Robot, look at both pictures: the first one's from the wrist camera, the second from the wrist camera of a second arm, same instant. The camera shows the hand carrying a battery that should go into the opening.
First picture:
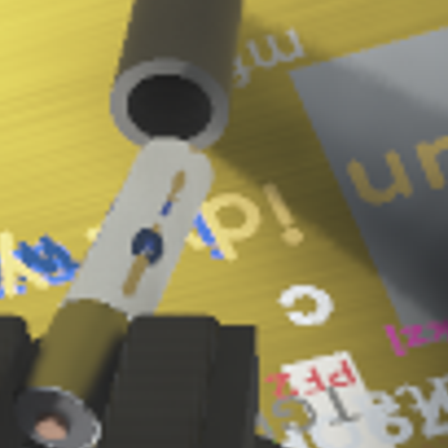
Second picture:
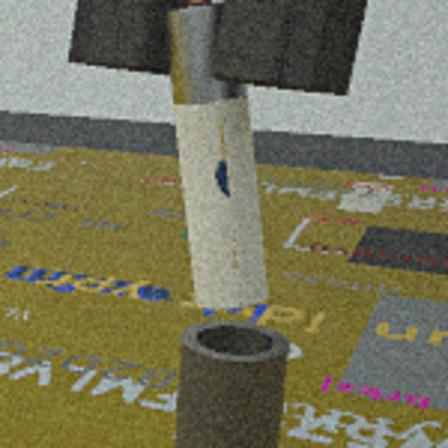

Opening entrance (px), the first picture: (169, 108)
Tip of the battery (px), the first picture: (176, 166)
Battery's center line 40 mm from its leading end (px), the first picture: (67, 393)
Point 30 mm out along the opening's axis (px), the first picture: (141, 259)
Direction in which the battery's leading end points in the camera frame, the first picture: [0.20, -0.59, 0.78]
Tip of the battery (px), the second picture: (232, 302)
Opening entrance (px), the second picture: (234, 340)
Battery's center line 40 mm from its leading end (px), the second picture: (203, 33)
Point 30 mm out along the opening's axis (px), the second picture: (249, 152)
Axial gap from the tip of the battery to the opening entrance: 7.9 mm
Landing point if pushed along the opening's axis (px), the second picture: (228, 349)
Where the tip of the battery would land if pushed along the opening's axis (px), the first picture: (182, 130)
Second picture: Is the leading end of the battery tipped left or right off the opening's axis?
Right
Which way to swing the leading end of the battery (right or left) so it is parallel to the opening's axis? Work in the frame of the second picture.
Left
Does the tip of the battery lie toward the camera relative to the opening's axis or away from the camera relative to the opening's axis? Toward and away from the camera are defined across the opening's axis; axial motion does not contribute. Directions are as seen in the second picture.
Toward
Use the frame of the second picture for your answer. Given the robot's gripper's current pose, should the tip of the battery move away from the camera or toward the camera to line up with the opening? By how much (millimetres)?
Away, 4.1 mm
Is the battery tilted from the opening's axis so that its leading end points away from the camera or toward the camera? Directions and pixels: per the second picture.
Toward
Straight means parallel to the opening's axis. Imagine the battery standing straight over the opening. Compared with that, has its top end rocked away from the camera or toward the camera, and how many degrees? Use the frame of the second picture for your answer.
Away from the camera, 6 degrees.
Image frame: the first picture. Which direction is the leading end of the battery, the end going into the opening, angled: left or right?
right
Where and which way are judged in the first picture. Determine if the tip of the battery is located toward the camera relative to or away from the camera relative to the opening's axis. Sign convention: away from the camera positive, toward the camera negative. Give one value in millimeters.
3.5
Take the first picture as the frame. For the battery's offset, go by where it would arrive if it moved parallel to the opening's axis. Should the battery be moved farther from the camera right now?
No
